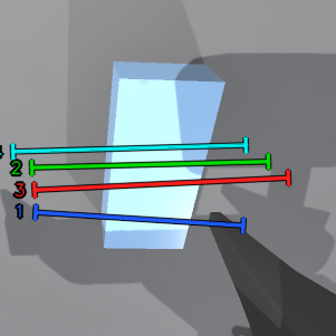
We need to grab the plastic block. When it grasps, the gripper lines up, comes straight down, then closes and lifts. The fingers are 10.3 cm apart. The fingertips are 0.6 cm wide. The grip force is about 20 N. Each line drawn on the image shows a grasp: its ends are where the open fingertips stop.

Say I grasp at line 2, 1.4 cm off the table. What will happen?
It's held firmly, and lifts cleanly.
